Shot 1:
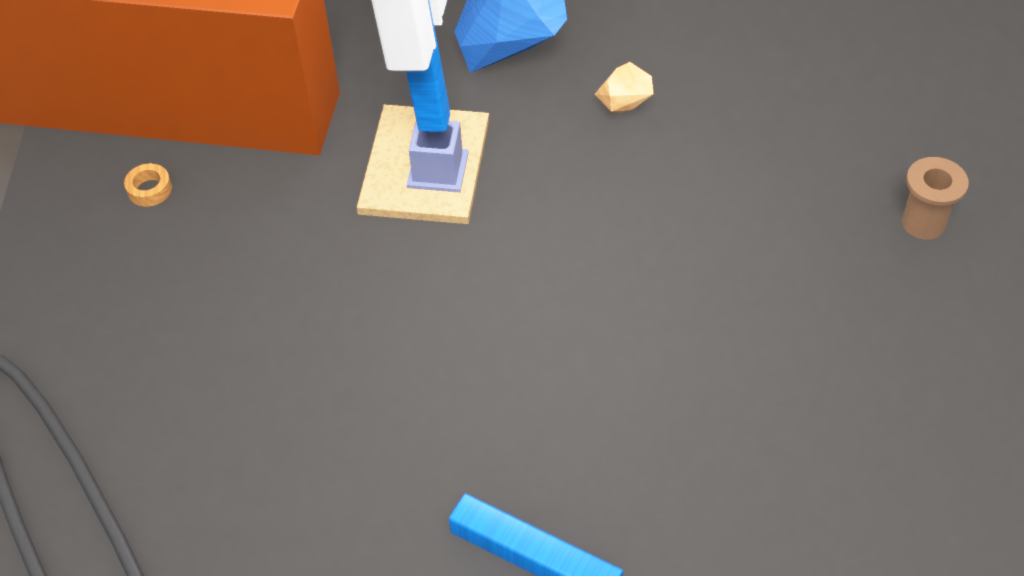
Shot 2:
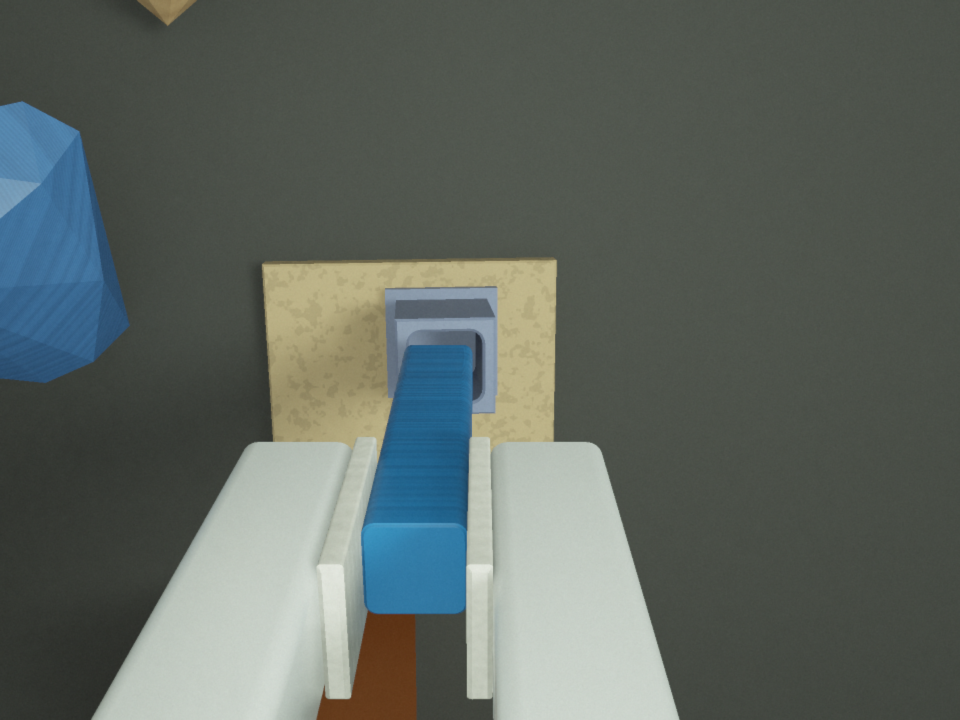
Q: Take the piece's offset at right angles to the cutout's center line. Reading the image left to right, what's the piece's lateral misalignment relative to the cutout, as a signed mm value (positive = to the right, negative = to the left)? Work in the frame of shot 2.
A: -1.4 mm

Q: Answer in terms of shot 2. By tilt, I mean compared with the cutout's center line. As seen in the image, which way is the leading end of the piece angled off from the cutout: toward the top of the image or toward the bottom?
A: top

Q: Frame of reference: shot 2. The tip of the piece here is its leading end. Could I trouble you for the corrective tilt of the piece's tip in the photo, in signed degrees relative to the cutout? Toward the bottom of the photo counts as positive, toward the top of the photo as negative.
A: +5°

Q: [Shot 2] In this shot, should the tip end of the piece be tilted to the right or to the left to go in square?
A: It should be tilted to the left.

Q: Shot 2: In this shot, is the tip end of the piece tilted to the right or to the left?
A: It's tilted to the right.
